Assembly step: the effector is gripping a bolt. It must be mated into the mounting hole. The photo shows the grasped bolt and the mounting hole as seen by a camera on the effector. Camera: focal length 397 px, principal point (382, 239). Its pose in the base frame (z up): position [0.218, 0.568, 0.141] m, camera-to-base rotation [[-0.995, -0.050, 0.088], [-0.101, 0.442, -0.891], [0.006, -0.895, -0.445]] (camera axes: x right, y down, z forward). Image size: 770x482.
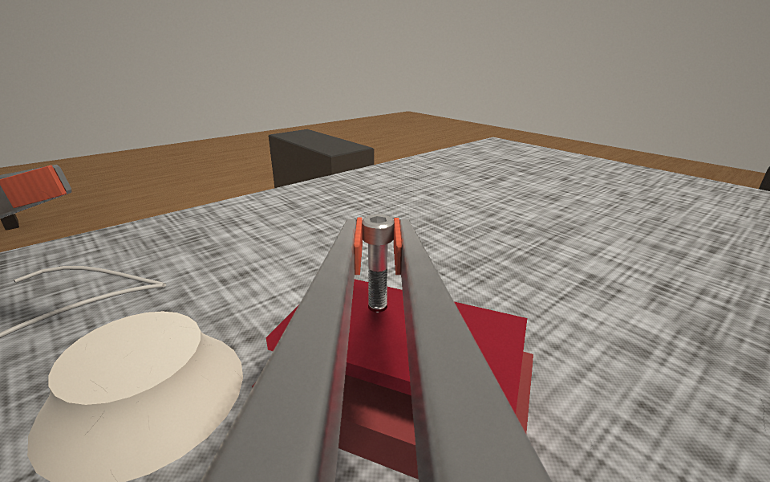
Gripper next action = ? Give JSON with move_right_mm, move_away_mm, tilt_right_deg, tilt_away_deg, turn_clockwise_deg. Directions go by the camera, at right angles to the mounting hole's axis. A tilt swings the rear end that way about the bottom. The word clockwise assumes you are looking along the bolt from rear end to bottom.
{"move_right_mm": 0.0, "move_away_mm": 0.1, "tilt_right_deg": 0, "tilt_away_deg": 0, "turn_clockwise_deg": 0}

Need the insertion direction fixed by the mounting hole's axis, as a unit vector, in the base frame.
[0.00, 0.00, -1.00]

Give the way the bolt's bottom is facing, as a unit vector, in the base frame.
[0.00, 0.00, -1.00]

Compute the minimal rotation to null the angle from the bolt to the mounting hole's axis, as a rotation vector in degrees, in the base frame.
[0, 0, 0]
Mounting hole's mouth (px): (377, 306)
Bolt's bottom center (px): (377, 304)
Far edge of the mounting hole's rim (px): (377, 300)
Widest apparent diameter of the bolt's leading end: 18 px
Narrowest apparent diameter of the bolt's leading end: 11 px
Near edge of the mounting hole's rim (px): (377, 312)
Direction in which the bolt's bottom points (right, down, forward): [-0.01, 0.90, 0.45]
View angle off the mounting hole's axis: 54°
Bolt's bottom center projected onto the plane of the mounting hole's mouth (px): (377, 306)
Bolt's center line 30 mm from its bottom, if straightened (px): (377, 241)
